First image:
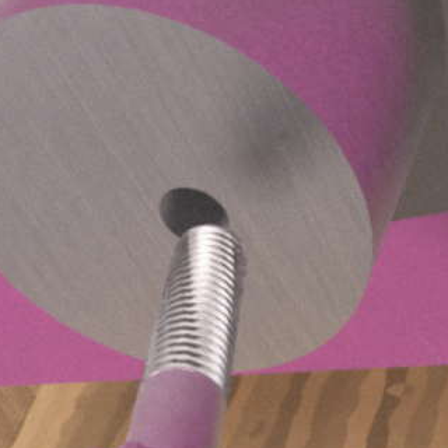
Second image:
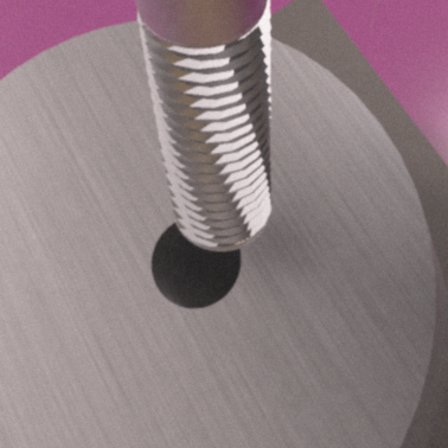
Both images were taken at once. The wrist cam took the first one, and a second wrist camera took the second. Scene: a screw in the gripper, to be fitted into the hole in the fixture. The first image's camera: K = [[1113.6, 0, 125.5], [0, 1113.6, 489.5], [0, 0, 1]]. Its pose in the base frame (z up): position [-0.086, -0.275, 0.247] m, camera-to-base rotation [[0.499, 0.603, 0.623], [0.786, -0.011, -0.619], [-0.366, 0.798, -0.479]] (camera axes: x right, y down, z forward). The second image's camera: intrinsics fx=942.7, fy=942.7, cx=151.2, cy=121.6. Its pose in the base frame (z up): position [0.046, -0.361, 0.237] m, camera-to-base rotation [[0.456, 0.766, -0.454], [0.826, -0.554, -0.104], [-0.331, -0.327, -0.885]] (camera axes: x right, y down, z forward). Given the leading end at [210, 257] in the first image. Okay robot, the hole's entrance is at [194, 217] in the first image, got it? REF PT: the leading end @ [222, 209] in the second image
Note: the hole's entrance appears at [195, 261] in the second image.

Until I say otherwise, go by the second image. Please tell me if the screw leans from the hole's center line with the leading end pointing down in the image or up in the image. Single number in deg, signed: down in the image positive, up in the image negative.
15
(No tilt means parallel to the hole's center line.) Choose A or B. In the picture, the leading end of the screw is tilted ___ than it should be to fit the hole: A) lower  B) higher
A
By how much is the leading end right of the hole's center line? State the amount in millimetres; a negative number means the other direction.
6.7
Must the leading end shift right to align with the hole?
No
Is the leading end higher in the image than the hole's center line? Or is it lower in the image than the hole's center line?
Higher
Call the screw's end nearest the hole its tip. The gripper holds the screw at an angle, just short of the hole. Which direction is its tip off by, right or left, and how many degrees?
Left, 12 degrees
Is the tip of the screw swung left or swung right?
It's swung left.
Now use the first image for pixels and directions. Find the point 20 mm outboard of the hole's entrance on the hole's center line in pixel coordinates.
[150, 304]
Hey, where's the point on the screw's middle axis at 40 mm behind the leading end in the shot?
[178, 417]
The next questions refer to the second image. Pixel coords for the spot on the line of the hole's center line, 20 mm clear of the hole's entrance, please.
[143, 226]
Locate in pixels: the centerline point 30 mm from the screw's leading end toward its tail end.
[206, 48]
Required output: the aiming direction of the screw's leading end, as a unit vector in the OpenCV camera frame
[0.11, 0.58, 0.81]
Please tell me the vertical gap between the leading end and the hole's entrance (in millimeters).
10.9 mm
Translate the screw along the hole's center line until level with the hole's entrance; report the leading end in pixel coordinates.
[244, 230]
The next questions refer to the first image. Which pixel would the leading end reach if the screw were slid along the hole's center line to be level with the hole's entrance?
[233, 209]
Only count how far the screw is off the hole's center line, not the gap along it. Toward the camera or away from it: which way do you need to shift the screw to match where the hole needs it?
Away
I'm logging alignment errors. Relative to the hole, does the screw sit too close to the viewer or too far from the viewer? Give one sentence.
It sits too close to the viewer.
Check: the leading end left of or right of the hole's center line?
Right
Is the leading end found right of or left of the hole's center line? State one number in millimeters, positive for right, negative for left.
5.2
